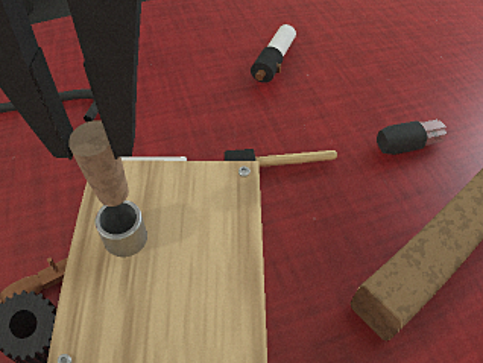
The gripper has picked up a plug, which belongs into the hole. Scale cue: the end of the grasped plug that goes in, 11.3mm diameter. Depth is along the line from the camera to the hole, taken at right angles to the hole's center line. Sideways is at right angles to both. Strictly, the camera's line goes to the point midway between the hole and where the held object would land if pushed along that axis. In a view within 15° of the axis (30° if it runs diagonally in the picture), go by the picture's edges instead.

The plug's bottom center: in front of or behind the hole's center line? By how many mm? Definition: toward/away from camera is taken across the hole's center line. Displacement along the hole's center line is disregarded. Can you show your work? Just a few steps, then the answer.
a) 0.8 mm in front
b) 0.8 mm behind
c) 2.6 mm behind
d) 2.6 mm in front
Bottom at (113, 192), hole at (117, 218)
Gap along the axis ≈ 9.1 mm
Pushed straight in, it lands at (119, 210)
Its miss has a component of 6.7 px away from the viewer
Scale that way ≈ 2.61 px/mm
Offset = 6.7 / 2.61 = 2.6 mm
Answer: c
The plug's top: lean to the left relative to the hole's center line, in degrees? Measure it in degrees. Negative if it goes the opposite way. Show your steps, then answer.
Bottom at (113, 192)
20 mm back along its center line: (95, 149)
If it were straight, that would be at (97, 146)
The difference has a component of 3.2 px to the left
At about 3.78 px/mm, that's 3.2 / 3.78 = 0.8 mm
Its top leans asin(0.8 / 20) = 2° that way, so its bottom points to the right
Answer: +2
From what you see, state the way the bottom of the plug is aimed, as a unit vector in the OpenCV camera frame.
[0.00, 0.66, 0.75]
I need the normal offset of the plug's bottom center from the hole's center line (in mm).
2.9
